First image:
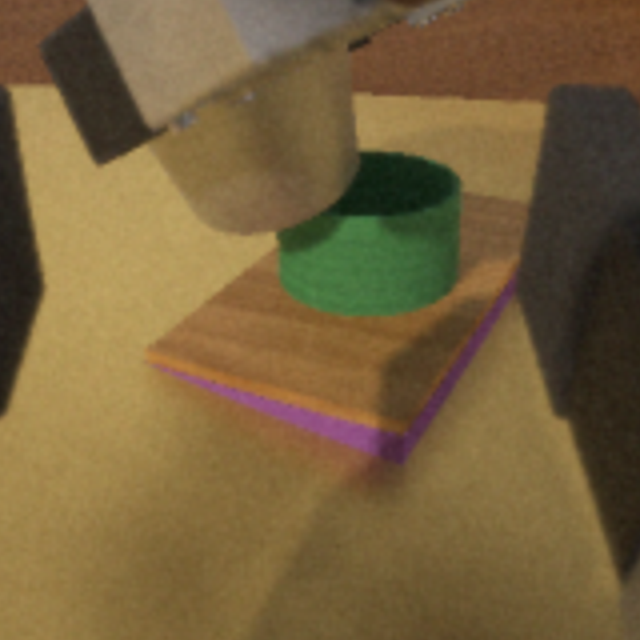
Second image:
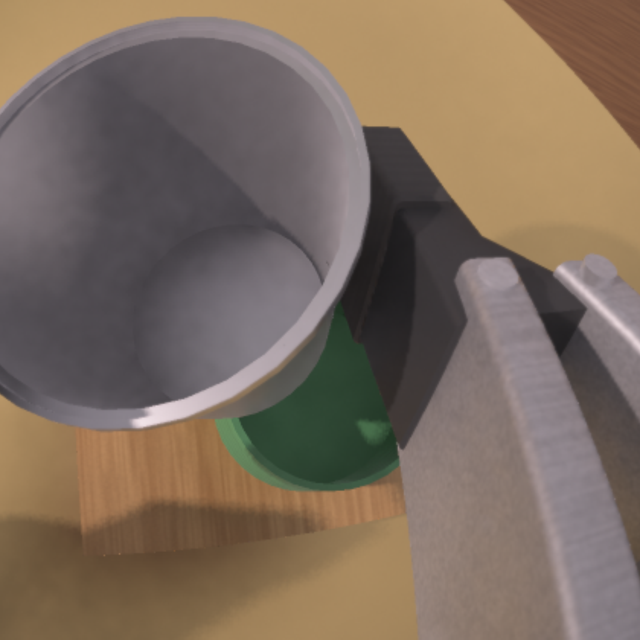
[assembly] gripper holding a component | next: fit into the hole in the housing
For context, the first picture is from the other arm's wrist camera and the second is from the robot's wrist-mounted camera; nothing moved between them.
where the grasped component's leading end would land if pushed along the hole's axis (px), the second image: (222, 325)
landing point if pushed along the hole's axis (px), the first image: (274, 204)
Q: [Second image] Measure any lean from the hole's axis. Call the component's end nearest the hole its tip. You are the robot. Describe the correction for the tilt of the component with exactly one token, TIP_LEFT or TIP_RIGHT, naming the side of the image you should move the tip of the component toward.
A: TIP_LEFT
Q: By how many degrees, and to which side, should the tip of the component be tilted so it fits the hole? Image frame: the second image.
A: 21° to the left
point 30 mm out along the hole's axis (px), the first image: (366, 65)
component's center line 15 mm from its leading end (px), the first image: (254, 123)
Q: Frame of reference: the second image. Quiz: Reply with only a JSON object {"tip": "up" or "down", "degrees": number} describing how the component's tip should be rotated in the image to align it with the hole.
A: {"tip": "up", "degrees": 3}
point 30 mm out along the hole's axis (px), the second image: (386, 344)
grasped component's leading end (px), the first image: (273, 175)
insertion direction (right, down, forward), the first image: [0.04, 0.92, 0.38]
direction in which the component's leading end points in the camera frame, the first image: [0.28, 0.75, 0.59]
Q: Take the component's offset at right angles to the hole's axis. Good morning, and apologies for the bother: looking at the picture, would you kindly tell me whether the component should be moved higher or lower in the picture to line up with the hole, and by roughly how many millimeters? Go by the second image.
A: Lower, by 12.4 mm
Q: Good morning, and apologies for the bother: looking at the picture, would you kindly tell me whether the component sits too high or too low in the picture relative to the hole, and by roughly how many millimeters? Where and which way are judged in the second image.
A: Too high, by 12.4 mm
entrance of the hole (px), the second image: (335, 379)
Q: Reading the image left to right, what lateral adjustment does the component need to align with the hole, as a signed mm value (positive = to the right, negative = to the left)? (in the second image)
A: +23.3 mm
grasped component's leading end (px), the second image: (226, 315)
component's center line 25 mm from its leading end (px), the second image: (188, 266)
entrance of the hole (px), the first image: (368, 181)
